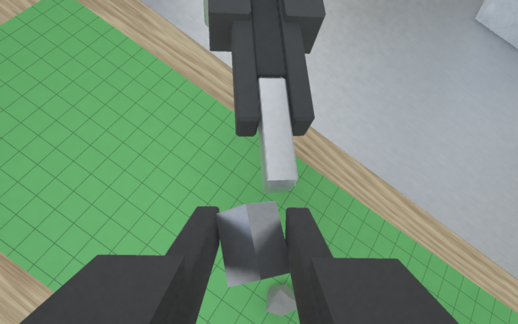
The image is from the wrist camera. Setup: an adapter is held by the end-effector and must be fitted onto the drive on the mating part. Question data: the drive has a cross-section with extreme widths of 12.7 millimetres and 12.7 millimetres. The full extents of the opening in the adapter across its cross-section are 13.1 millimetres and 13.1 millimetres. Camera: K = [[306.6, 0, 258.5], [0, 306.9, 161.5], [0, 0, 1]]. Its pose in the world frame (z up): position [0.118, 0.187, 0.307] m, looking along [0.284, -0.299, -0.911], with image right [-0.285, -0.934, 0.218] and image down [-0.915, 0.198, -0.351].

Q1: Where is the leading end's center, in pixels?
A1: (246, 210)
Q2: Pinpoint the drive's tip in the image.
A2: (280, 189)
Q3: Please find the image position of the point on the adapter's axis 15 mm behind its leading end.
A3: (254, 249)
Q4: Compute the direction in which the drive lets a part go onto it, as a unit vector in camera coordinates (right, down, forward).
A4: [-0.07, -0.93, 0.36]
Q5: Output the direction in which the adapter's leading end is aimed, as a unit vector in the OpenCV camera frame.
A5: [-0.21, -0.92, 0.34]
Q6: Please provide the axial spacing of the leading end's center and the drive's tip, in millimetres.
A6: 7.8
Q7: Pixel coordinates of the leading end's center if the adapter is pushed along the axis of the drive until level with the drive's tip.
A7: (245, 191)
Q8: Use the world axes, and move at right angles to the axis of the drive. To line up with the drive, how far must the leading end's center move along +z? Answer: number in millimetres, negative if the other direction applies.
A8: 2.7
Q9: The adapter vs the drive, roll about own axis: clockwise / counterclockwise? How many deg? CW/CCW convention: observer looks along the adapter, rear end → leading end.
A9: 7° counterclockwise
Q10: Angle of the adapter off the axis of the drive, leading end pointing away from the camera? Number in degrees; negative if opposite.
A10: -1
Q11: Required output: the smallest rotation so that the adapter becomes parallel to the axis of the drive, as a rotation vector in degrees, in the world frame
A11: [0, -1, -8]
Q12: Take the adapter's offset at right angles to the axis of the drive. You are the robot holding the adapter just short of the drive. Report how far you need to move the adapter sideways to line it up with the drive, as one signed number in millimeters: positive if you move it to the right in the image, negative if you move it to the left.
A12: +14.3 mm
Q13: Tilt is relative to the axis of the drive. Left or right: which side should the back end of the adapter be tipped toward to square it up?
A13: Left
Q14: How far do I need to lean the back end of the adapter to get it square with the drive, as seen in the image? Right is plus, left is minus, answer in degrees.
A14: -8°
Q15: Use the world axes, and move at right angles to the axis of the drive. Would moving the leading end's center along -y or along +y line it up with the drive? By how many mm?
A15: 13.7 mm -y
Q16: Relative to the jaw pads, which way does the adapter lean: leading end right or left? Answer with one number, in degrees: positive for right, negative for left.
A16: -13
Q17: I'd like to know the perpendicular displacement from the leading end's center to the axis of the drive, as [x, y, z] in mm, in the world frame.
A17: [-3.1, -13.7, 2.7]
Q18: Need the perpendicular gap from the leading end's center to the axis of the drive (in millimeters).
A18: 14.3
